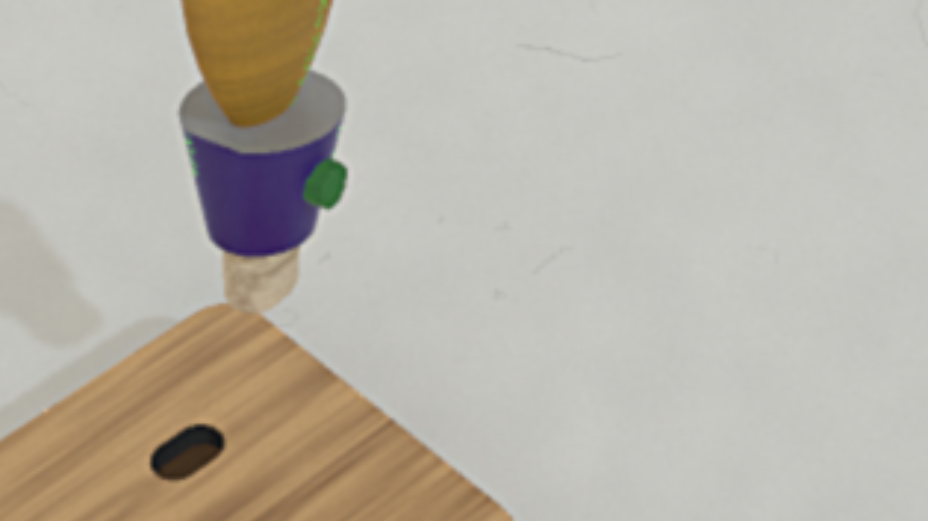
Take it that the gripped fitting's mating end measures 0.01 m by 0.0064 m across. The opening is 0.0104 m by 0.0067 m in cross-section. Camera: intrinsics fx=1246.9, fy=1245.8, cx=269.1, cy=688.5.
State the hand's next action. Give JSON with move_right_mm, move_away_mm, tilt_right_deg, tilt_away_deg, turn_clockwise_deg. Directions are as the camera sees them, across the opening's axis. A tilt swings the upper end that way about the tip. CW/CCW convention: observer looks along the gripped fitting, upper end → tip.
{"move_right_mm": -11.4, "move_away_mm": -5.2, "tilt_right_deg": -6, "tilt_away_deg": -8, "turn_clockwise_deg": 15}
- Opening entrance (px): [187, 452]
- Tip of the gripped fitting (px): [261, 291]
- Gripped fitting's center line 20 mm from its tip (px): [263, 121]
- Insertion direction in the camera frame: [0.07, 0.49, 0.87]
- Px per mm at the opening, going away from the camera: 6.1
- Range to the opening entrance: 16.0 cm
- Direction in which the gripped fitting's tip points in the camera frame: [-0.01, 0.61, 0.79]
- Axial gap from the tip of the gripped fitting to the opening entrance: 19 mm
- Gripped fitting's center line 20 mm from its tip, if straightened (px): [246, 138]
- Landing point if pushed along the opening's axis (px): [272, 408]
